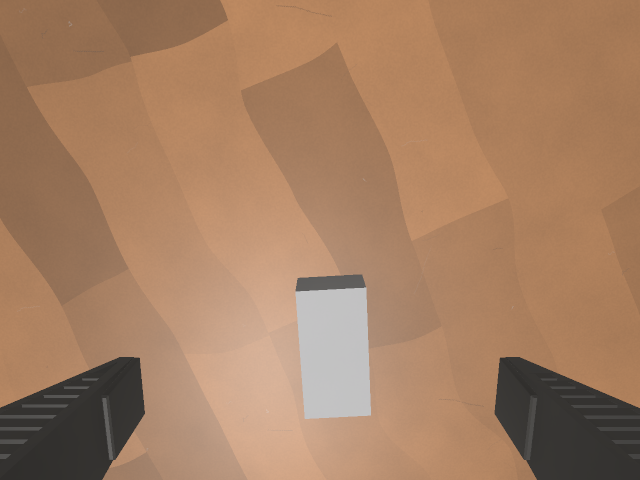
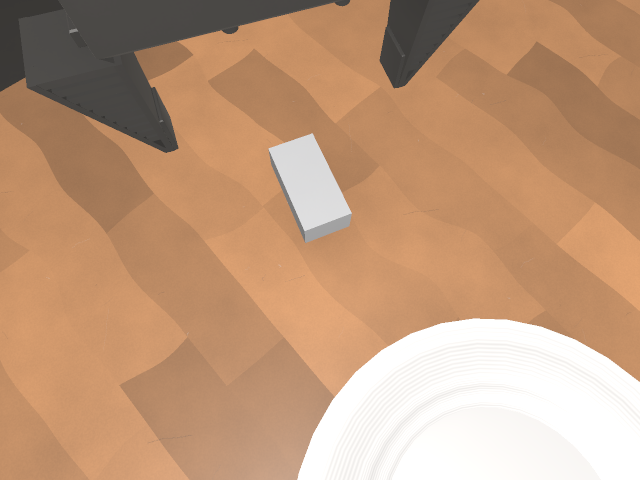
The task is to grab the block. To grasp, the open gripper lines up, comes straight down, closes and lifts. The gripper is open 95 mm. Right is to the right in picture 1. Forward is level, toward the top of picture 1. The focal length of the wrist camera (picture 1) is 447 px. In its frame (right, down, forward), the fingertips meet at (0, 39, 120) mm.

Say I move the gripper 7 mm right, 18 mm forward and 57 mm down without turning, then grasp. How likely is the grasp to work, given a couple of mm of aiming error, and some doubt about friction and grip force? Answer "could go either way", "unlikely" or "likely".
could go either way
